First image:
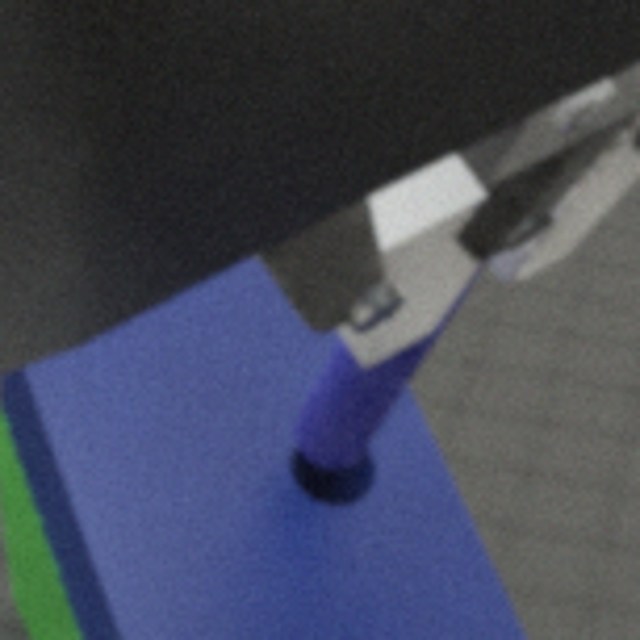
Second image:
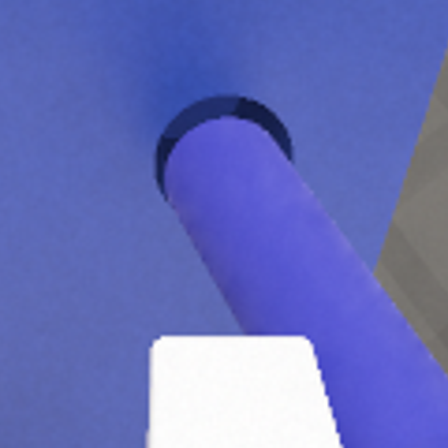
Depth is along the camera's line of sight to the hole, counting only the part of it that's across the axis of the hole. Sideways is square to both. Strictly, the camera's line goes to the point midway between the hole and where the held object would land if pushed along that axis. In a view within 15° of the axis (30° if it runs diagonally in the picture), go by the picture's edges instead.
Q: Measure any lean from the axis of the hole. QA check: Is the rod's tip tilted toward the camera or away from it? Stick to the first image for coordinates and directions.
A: The tip is tilted 2.6° toward the camera.
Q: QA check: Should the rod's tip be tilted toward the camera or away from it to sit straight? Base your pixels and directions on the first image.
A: The tip should be tilted 2.6° away from the camera.
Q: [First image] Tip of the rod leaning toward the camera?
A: Yes
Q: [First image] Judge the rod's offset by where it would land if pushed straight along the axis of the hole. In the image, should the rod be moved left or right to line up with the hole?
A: Right
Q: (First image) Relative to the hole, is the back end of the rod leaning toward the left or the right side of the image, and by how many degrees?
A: Toward the right side, 4.1 degrees
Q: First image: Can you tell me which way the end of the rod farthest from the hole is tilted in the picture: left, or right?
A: Right
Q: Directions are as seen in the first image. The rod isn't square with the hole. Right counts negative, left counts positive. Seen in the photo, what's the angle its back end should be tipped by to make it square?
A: 4.1°
